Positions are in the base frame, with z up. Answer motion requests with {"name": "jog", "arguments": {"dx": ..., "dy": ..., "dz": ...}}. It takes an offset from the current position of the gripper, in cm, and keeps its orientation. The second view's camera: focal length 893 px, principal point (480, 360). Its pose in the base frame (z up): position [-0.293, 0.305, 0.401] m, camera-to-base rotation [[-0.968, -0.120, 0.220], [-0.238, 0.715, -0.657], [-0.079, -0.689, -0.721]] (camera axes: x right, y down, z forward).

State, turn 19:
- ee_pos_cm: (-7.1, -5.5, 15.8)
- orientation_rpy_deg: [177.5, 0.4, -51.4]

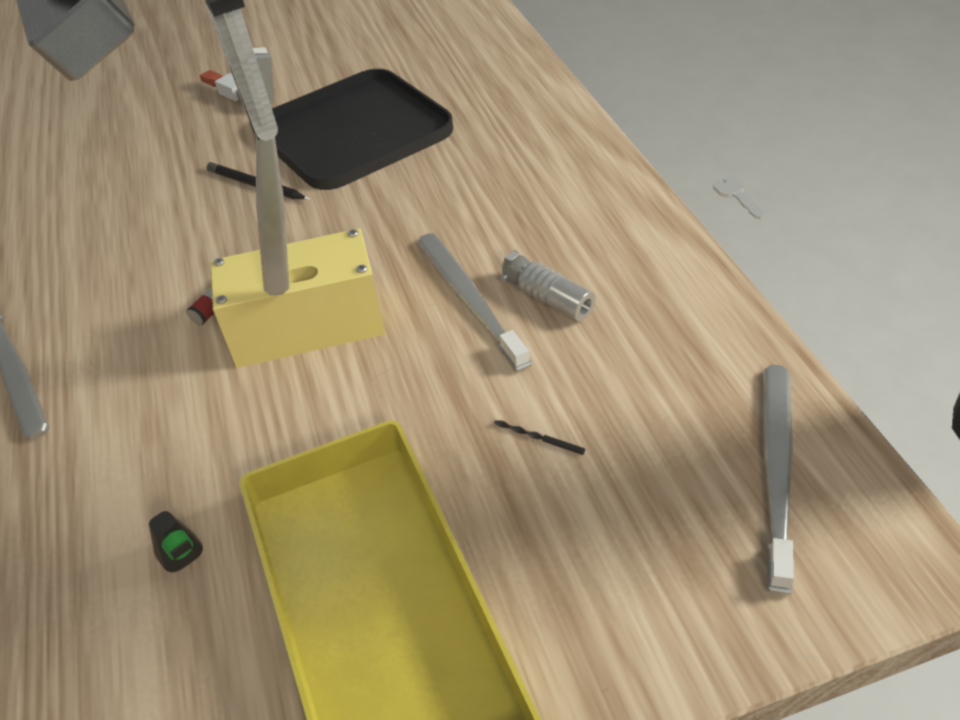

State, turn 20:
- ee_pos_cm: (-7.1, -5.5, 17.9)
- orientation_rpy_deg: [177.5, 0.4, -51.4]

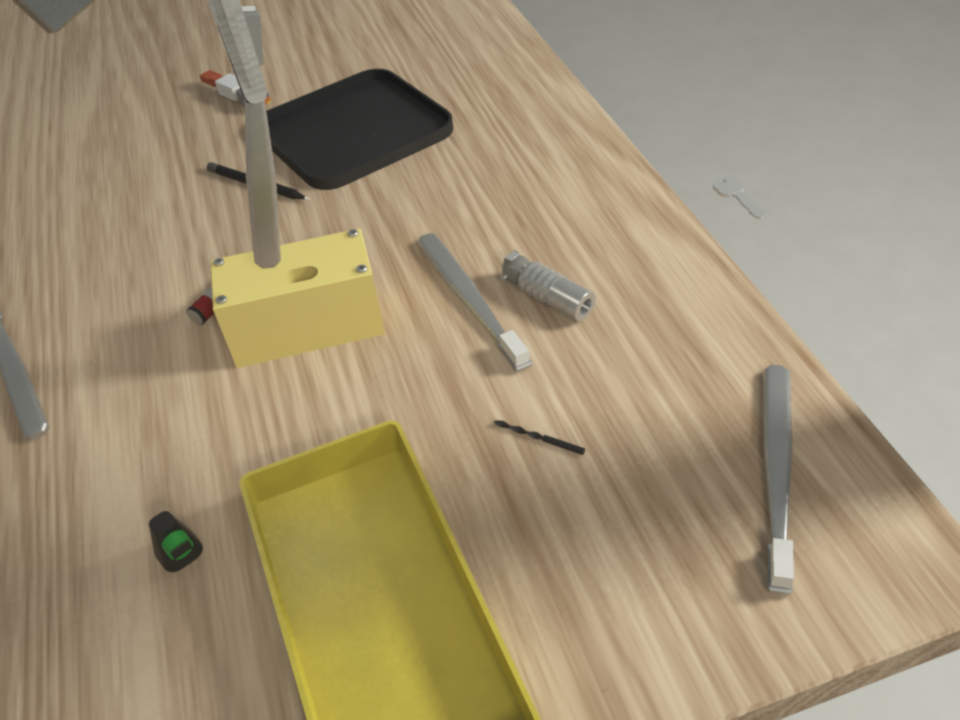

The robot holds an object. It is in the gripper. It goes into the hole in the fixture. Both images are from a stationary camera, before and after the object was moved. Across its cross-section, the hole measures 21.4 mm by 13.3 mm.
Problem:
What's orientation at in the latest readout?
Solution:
[177.5, 0.4, -51.4]

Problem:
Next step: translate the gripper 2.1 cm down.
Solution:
{"name": "jog", "arguments": {"dx": 0.0, "dy": 0.0, "dz": -2.1}}
